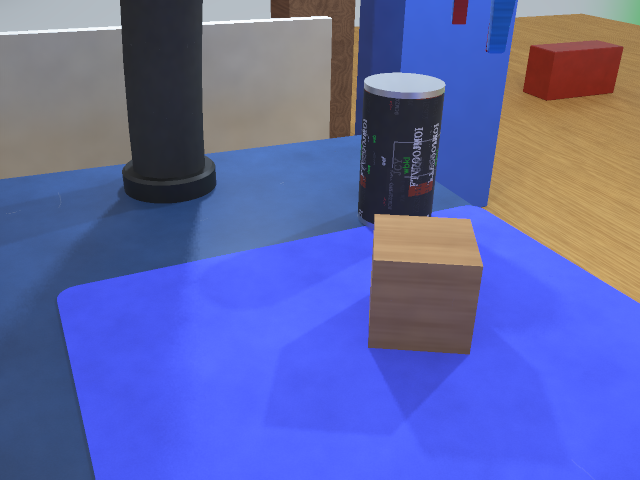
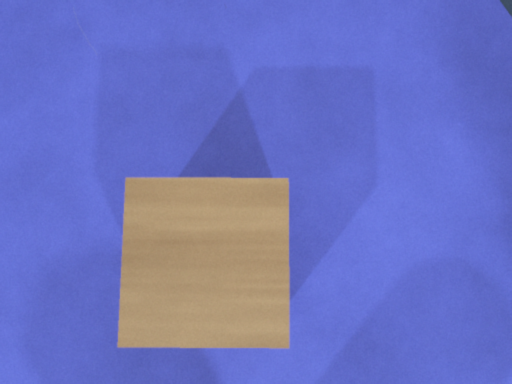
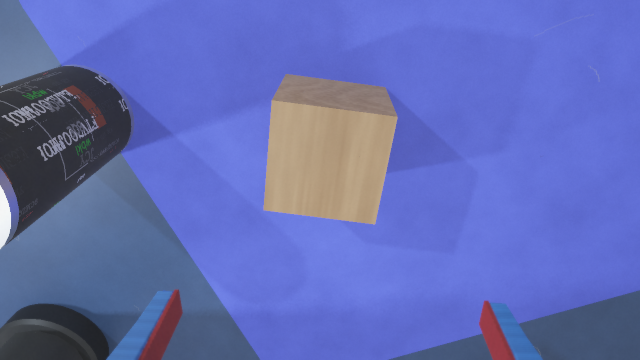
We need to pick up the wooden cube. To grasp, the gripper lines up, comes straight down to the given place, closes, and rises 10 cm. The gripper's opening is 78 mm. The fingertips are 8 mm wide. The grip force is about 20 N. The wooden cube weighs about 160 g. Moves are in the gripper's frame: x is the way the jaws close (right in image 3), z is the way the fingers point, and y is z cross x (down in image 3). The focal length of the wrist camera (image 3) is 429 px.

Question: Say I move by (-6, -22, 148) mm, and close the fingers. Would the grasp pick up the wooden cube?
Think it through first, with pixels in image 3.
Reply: Open fingertips: (254, 86) and (396, 89)
Their height above the table: 41 mm
Way in: clear.
The fingers overlap it by 24 mm from their tips.
They only catch its edge, so the first finger pushes it aside.
Answer: No.

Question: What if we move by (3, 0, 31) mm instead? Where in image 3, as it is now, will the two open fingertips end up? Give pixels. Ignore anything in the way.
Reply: (220, 237) and (461, 244)

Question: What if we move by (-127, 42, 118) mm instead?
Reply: (35, 207) and (172, 211)

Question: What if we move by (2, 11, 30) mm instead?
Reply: (220, 264) and (453, 272)

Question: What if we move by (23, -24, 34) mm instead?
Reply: (280, 167) and (537, 174)
